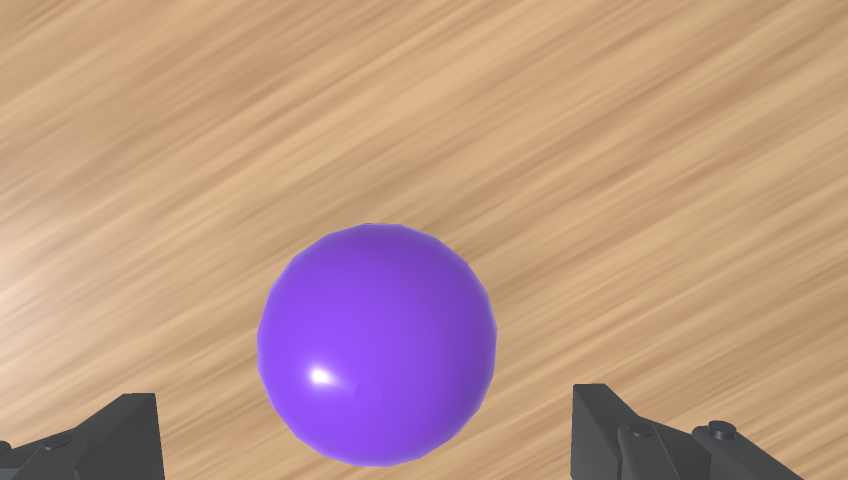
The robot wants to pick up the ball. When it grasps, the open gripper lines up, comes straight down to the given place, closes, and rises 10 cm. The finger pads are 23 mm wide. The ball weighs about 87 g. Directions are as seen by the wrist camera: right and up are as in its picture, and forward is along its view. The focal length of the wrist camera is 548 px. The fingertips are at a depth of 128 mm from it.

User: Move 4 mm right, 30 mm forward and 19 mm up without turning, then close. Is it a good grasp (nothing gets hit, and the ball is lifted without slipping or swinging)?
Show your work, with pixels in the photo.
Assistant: Open fingertips: (222, 334) and (556, 327)
Their height above the table: 28 mm
Way in: clear.
The fingers overlap it by 38 mm from their tips.
Width at the pads: 64 mm
Once gripped, the pads press on it head-on.
Weight: about 87 g
Center of mass: (379, 339), 1 mm horizontally from the middle of where it's gripped
The pads can hold that.
Answer: Yes
